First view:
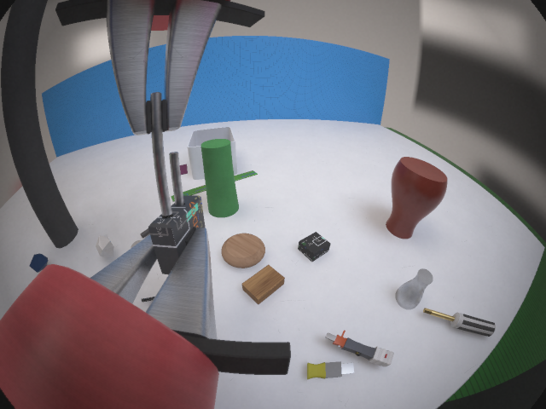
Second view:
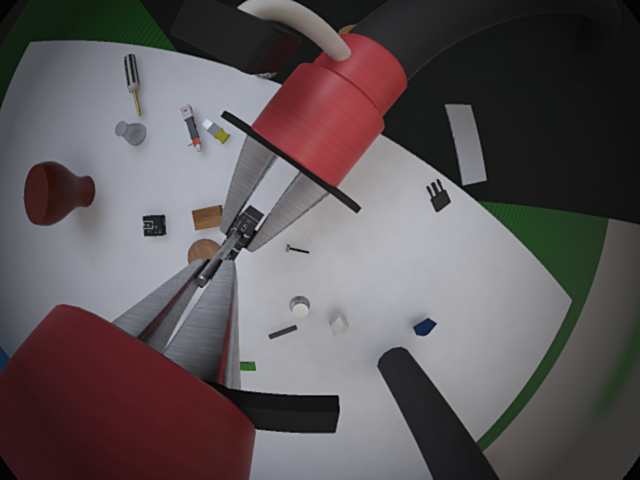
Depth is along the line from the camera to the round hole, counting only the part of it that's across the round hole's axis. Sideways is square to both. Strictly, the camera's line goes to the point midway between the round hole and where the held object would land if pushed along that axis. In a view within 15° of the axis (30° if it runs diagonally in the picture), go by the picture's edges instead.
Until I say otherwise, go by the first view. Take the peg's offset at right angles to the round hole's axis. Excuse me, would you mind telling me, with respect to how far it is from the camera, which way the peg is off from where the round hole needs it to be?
Too near the camera

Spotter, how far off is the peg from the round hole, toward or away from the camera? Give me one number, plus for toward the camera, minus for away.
+1.9 mm
